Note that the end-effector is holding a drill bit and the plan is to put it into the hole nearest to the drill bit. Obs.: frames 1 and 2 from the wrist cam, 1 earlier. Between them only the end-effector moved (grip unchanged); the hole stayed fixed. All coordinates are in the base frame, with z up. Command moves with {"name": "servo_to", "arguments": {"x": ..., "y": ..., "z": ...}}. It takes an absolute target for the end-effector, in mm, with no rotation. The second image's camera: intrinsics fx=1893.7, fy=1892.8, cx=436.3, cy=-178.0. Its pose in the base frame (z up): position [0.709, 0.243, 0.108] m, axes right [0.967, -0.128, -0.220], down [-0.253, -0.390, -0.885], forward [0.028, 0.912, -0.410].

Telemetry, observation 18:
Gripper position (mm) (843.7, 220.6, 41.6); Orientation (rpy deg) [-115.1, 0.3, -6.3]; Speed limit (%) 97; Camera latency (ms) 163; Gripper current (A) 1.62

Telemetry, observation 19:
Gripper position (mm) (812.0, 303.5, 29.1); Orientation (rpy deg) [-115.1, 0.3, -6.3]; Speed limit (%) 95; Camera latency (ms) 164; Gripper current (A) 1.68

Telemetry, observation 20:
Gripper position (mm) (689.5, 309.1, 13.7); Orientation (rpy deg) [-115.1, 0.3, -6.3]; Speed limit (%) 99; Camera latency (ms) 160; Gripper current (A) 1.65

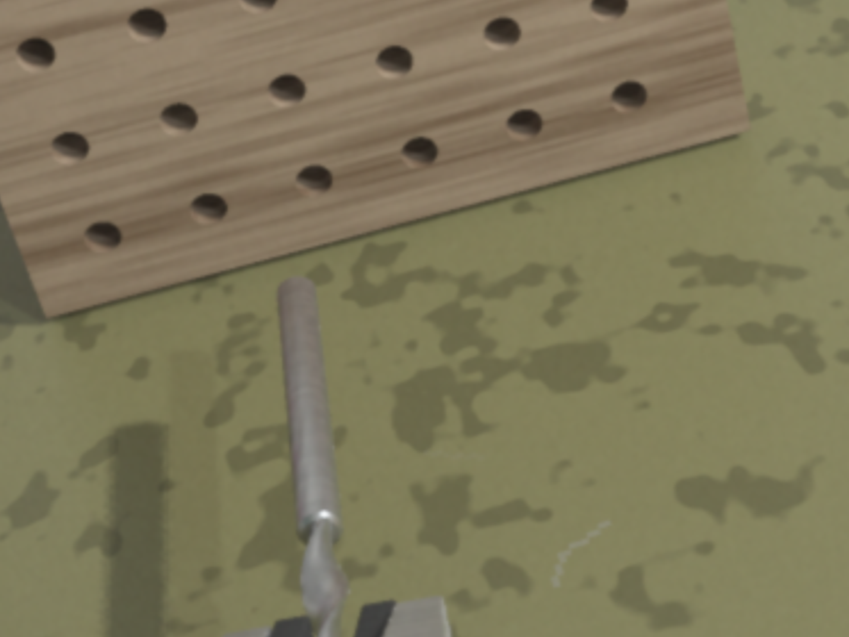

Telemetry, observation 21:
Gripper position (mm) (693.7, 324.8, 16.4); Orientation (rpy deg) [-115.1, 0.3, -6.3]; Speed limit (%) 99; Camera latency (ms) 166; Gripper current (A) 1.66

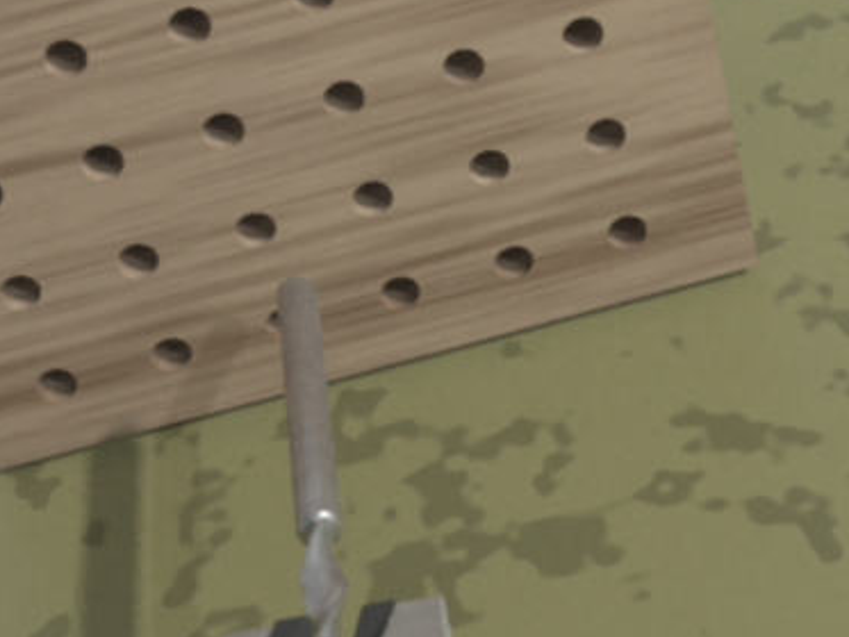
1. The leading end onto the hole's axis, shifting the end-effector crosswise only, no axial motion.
{"name": "servo_to", "arguments": {"x": 690.8, "y": 324.8, "z": 16.4}}
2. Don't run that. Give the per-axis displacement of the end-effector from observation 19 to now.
(-118.3, 21.3, -12.7)
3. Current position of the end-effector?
(693.7, 324.8, 16.4)
